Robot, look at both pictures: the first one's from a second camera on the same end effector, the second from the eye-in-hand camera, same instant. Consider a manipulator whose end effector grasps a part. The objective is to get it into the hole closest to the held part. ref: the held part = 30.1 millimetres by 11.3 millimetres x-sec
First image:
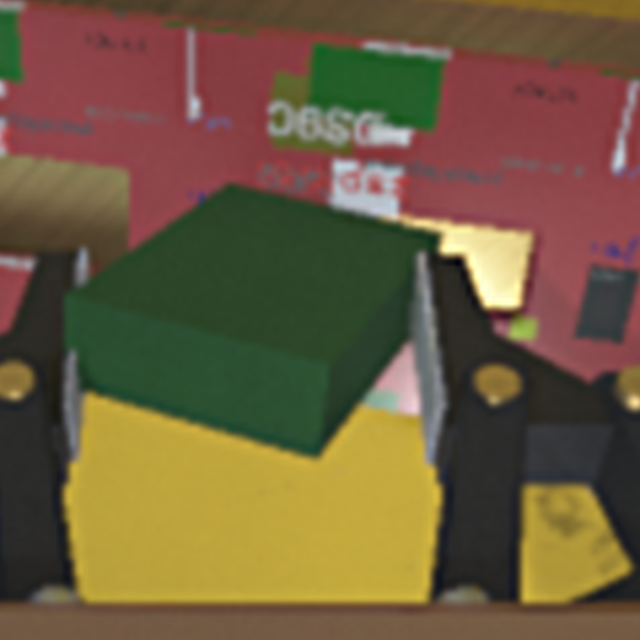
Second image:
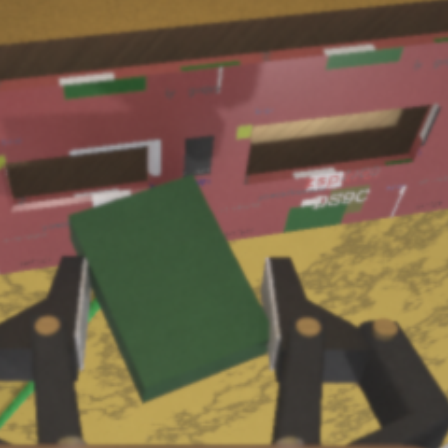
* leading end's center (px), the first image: (328, 246)
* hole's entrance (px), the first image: (407, 264)
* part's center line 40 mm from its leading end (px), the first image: (200, 366)
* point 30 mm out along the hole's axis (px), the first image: (381, 398)
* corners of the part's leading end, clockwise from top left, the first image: (228, 181), (445, 231), (431, 312), (222, 260)
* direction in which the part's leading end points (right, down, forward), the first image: [0.39, -0.43, 0.81]
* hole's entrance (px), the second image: (80, 179)
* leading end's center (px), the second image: (131, 207)
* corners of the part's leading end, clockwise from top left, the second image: (67, 214), (192, 174), (187, 201), (70, 240)
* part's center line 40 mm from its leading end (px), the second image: (203, 359)
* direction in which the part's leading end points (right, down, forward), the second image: [-0.41, -0.87, 0.29]
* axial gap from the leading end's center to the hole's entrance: 6.0 mm
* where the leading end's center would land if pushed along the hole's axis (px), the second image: (126, 188)
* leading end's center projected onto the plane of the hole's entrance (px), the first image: (335, 223)
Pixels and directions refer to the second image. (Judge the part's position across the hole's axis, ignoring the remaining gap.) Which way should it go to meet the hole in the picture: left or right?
Left
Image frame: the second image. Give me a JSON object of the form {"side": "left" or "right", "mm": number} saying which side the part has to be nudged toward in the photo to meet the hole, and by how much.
{"side": "left", "mm": 9.8}
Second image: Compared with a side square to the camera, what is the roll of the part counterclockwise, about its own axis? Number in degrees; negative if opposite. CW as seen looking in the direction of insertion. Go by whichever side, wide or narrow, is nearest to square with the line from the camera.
-15
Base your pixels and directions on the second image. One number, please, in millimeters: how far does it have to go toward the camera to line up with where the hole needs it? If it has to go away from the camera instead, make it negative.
+6.0 mm
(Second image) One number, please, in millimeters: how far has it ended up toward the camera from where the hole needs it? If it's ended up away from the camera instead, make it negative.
-6.0 mm
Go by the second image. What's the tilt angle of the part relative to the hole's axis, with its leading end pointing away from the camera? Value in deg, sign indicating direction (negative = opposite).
-12
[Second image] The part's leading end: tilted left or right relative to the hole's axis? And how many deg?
left, 11°
